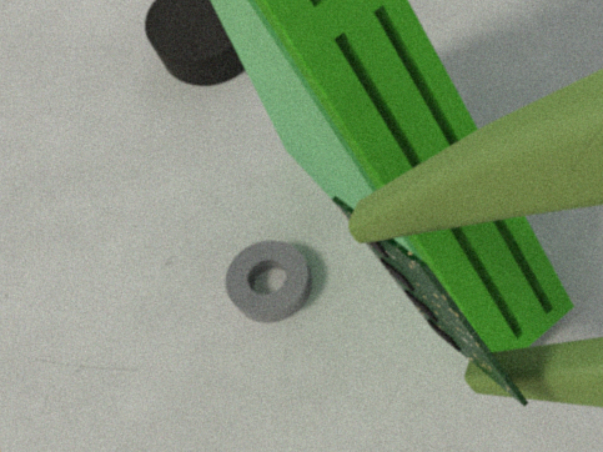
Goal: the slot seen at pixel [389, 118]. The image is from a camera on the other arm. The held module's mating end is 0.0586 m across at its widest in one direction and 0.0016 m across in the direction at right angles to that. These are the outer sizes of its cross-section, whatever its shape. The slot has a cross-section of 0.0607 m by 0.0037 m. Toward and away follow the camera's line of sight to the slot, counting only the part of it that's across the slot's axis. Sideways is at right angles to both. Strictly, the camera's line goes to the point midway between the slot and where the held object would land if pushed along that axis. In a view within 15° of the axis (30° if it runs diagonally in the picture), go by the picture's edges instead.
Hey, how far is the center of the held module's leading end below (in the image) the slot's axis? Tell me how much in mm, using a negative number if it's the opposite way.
37.4
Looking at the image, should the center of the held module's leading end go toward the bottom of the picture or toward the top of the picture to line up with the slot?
Up
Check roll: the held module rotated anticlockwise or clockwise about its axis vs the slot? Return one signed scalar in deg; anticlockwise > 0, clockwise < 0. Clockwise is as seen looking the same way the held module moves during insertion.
3
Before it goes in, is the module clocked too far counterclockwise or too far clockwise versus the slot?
counterclockwise
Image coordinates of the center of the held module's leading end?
x=386, y=265
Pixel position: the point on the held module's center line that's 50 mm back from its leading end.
x=468, y=331
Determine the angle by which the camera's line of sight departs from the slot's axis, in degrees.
30°
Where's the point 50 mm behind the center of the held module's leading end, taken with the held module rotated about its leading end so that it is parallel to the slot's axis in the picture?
x=468, y=331
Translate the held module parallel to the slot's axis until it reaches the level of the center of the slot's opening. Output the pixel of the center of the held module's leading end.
x=362, y=246
